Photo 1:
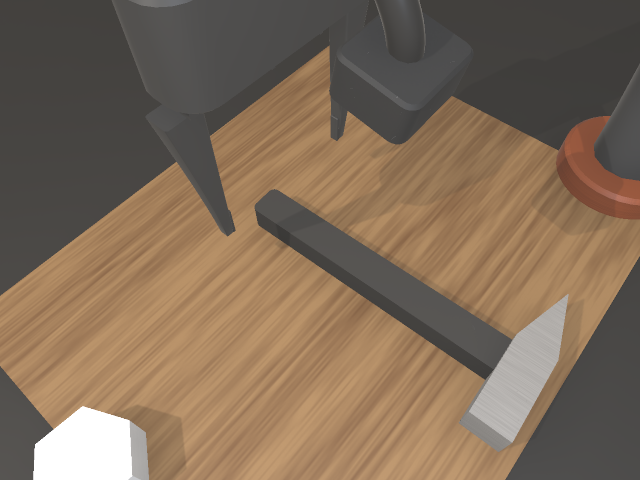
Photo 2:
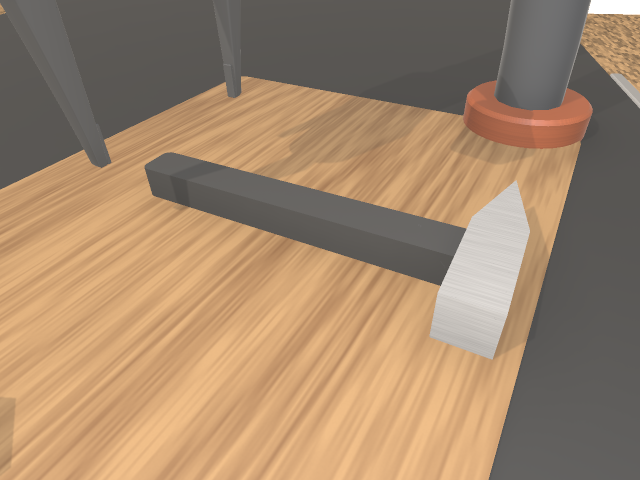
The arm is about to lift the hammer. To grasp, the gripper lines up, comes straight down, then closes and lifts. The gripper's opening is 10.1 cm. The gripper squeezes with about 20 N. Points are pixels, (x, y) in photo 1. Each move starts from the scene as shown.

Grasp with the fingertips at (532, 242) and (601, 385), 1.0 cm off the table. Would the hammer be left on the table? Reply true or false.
true

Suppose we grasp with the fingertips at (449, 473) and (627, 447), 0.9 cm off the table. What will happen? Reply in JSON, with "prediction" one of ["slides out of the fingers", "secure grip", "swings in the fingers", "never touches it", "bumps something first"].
{"prediction": "never touches it"}

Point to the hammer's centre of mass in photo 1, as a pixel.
(499, 363)
